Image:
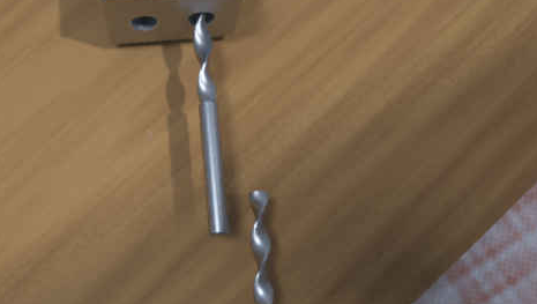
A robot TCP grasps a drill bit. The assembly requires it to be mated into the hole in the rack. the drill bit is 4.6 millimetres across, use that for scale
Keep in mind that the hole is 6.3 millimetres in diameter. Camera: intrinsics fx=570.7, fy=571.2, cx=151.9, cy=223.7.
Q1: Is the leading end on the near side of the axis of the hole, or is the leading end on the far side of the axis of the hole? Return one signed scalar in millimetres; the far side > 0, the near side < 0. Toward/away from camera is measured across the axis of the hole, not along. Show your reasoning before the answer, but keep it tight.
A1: Leading end at (258, 192), hole at (144, 23)
Gap along the axis ≈ 42.1 mm
Pushed straight in, it lands at (242, 26)
Its miss has a component of 14.0 px to the far side
Scale that way ≈ 2.0 px/mm
Offset = 14.0 / 2.0 = 7.0 mm
=> 7.0
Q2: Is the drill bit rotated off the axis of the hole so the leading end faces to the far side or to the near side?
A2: far side
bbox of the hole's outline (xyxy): [131, 16, 157, 30]
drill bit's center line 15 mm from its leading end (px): (261, 255)
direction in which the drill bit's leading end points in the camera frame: [0.00, -0.97, 0.24]
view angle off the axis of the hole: 62°
